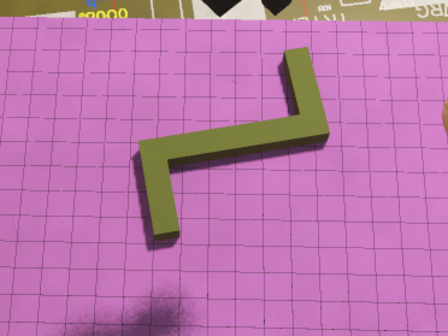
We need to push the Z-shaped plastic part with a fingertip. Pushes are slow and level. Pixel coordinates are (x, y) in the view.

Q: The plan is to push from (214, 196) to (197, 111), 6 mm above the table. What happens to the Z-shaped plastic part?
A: It slides, and turns clockwise by about 25° (seen from above).
